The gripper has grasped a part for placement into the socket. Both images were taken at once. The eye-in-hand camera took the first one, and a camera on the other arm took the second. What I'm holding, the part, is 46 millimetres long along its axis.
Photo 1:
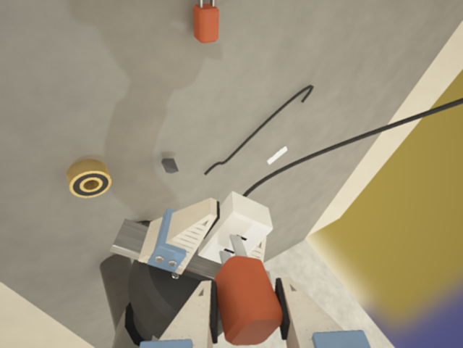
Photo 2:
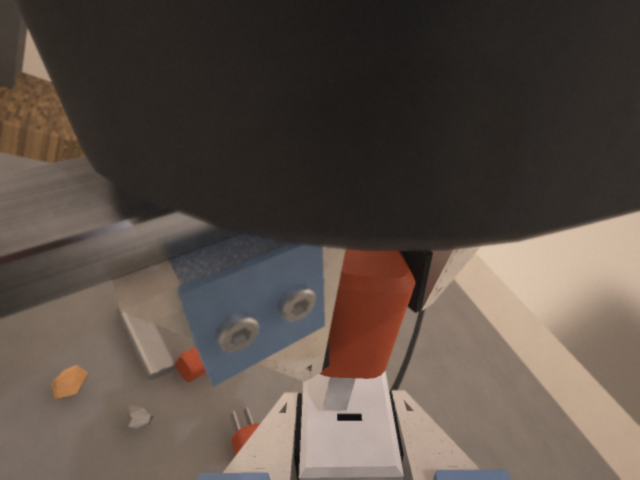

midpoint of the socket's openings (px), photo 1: (235, 244)
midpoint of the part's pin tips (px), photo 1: (229, 243)
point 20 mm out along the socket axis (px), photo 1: (237, 276)
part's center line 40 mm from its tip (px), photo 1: (251, 317)
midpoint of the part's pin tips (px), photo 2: (332, 388)
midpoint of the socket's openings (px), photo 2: (347, 395)
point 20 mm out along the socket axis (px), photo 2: (349, 352)
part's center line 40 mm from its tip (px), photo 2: (359, 275)
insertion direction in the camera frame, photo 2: [0.03, 0.81, 0.58]
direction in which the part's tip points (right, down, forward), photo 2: [-0.14, 0.87, 0.47]
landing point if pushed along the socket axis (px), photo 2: (332, 392)
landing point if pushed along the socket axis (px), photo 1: (229, 240)
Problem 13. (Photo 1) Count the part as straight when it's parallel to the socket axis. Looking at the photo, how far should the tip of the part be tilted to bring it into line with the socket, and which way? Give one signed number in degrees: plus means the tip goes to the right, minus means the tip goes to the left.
12.0°
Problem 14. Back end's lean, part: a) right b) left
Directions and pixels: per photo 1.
a
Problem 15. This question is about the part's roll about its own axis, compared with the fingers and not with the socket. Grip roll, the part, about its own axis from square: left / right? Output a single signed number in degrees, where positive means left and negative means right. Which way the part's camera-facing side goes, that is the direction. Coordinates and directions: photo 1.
-29.8
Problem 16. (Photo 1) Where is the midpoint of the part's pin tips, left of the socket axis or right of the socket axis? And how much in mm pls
left, 3.2 mm
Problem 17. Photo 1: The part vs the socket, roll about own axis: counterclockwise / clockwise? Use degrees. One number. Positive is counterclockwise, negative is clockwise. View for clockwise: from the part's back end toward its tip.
3.7
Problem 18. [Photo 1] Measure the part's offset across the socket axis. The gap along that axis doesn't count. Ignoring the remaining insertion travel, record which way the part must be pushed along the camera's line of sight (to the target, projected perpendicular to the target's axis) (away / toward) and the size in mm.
Away, 3.3 mm
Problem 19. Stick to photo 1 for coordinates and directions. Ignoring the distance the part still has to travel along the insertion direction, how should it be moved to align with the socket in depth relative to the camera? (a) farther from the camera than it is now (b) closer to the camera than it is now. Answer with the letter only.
a
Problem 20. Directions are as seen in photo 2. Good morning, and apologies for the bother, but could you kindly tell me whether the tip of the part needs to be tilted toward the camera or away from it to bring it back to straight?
Away
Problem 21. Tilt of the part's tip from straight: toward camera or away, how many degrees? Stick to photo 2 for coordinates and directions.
Toward, 7.4°
